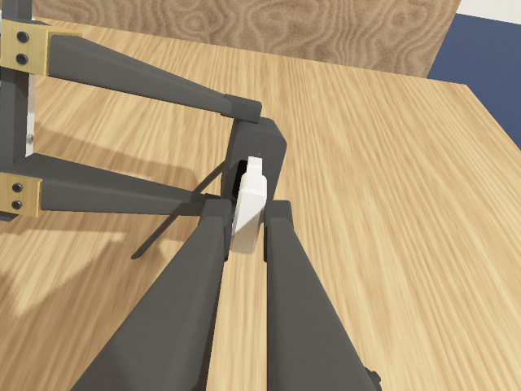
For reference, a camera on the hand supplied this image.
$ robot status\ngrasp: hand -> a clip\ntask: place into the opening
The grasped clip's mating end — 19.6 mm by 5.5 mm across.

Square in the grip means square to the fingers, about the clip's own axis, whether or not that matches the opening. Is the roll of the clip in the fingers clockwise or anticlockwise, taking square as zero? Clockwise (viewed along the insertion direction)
clockwise
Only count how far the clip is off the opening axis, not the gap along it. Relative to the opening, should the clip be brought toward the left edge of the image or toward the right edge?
It should be brought toward the left edge.
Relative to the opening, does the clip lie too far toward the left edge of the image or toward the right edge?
It lies too far toward the right edge.
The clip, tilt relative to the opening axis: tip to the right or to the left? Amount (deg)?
right, 6 degrees
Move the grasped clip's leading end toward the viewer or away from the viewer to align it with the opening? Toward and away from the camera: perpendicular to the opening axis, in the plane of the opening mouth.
away
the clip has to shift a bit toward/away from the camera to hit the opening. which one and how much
away, 4 mm
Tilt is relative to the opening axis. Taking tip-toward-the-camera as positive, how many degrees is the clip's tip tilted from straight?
2 degrees
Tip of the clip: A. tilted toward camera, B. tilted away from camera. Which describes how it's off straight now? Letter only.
A
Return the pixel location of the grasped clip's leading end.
(251,177)
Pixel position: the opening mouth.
(242,184)
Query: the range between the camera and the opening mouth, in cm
17.3 cm
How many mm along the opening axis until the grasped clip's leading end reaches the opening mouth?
7 mm
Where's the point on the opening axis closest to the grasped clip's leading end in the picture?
(242,189)
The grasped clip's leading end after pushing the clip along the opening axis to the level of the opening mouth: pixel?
(250,172)
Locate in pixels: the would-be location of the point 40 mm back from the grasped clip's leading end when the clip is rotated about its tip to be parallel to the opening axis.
(259,217)
